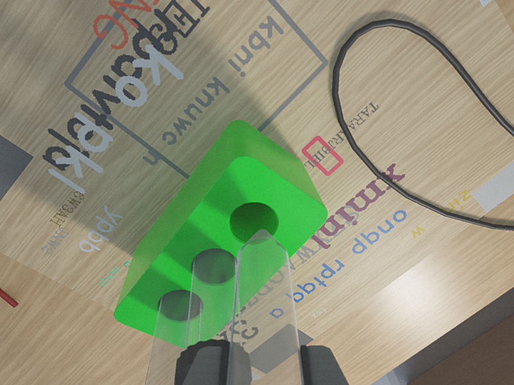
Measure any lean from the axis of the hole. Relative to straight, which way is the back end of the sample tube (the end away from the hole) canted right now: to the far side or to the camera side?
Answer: Camera side
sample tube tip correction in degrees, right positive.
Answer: -5
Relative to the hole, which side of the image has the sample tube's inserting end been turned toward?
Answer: Right
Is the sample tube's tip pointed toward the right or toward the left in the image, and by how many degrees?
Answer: Toward the right, 5°
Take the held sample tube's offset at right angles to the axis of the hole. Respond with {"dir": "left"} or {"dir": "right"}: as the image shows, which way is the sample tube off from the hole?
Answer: {"dir": "right"}
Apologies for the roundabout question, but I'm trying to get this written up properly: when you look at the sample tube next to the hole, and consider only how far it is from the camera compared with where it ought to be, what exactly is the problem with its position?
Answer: It's too far from the camera
